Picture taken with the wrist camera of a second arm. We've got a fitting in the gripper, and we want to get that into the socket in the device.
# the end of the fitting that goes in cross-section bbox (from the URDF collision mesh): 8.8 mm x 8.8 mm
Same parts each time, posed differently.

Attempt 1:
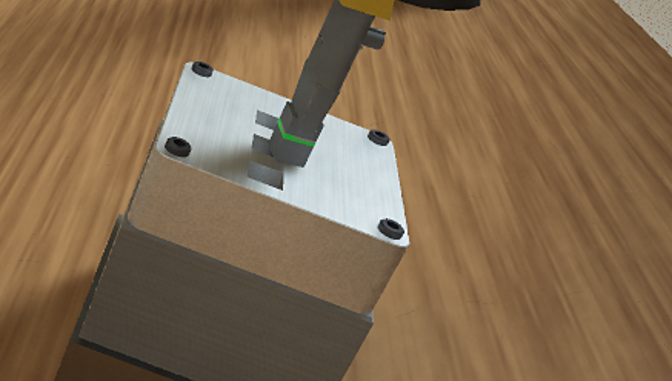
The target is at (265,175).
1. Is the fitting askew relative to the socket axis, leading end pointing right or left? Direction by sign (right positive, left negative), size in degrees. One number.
0
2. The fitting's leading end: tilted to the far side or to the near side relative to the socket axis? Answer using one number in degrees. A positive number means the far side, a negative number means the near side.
0
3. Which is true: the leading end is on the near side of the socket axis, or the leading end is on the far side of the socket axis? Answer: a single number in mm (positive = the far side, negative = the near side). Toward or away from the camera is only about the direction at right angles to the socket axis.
14.8
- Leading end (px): (285,155)
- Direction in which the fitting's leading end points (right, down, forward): [-0.34, 0.84, 0.43]

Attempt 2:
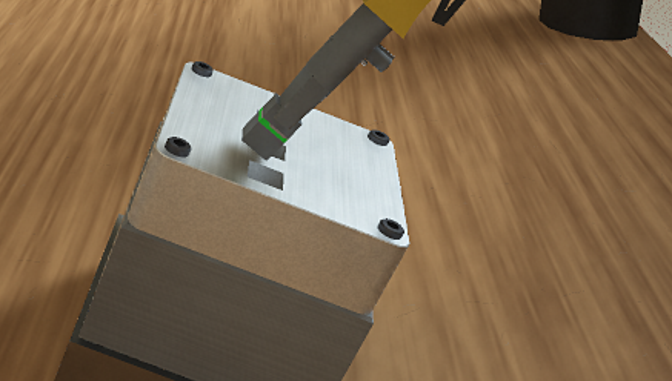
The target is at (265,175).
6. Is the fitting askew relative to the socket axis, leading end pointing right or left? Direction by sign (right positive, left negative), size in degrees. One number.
-19
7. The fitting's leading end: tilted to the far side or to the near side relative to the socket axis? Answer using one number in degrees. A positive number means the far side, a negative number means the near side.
-9
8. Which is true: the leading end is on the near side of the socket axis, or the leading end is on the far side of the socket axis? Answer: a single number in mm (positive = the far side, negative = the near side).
7.5
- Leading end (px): (253,145)
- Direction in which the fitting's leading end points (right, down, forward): [-0.65, 0.70, 0.30]

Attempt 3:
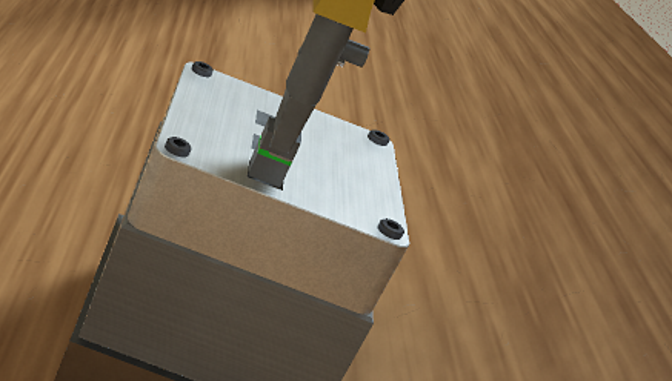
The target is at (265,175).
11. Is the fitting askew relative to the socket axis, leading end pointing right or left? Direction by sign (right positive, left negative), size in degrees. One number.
0
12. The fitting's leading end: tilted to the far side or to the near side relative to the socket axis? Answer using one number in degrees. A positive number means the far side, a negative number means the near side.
0
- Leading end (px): (264,174)
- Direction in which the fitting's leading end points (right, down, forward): [-0.34, 0.84, 0.43]
